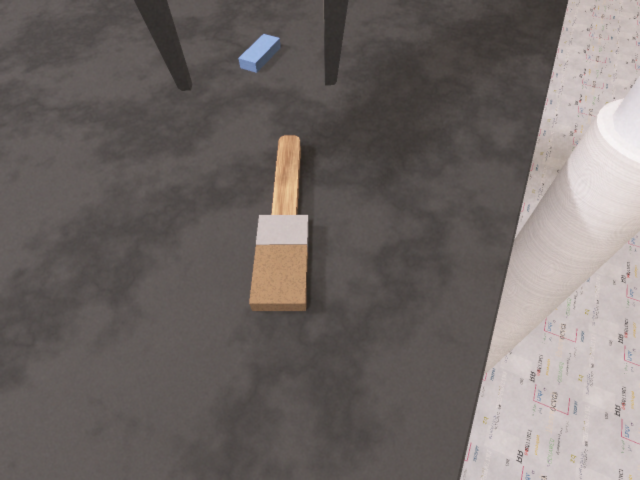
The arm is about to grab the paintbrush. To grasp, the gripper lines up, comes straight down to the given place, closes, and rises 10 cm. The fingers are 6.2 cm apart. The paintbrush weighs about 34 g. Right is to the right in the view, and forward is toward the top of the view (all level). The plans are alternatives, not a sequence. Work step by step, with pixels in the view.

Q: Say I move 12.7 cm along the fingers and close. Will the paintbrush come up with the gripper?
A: Open fingertips: (241, 240) and (326, 237)
Their height above the table: 0.8 cm
Way in: clear.
The fingers overlap it by 0.5 cm from their tips.
Width at the pads: 3.5 cm
Once gripped, the pads press on it head-on.
Weight: about 34 g
Center of mass: (284, 223), 1.6 cm horizontally from the middle of where it's gripped
The pads can hold that.
Answer: Yes

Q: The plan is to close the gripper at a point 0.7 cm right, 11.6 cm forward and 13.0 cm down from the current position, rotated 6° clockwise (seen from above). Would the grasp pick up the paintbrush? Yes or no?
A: Open fingertips: (264, 132) and (333, 134)
Their height above the table: 0.5 cm
Way in: clear.
Between the pads: nothing. They close 0.8 cm to the side of it.
Answer: No

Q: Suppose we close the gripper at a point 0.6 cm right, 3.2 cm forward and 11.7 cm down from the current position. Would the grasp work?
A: Open fingertips: (251, 197) and (334, 194)
Their height above the table: 1.8 cm
Way in: clear.
Between the pads: nothing. They close 0.6 cm short of it.
Answer: No.

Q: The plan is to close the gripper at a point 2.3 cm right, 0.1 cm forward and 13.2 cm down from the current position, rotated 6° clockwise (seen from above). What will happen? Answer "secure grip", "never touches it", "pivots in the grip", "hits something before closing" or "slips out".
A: Open fingertips: (273, 238) and (358, 243)
Their height above the table: 0.3 cm
Way in: a finger hits the paintbrush at (266, 233).
Answer: hits something before closing

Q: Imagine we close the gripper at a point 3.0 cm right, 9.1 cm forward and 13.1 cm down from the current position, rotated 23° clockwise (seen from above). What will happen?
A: Open fingertips: (291, 145) and (359, 162)
Their height above the table: 0.4 cm
Way in: a finger hits the paintbrush at (284, 139).
Answer: A finger hits the paintbrush on the way in.
